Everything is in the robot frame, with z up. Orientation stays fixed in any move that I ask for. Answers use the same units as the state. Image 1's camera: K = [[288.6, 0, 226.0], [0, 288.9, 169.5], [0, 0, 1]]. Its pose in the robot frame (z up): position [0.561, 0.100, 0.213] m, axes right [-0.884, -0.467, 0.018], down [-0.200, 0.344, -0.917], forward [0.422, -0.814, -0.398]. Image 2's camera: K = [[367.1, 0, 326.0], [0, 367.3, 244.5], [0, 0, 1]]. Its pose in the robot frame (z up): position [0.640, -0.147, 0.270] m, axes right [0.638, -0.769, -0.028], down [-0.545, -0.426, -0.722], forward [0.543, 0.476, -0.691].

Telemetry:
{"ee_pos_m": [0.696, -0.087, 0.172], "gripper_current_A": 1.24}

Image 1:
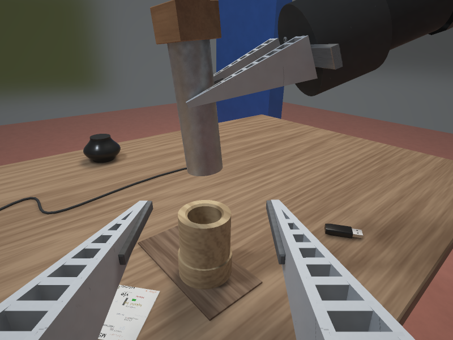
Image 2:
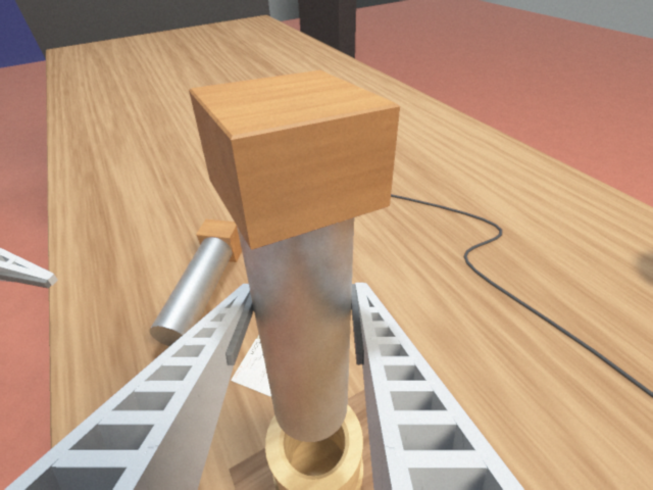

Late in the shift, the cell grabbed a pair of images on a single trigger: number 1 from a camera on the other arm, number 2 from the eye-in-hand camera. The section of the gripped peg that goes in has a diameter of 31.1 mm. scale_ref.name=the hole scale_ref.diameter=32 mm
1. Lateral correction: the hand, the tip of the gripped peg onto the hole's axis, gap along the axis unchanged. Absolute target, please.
[0.696, -0.086, 0.172]
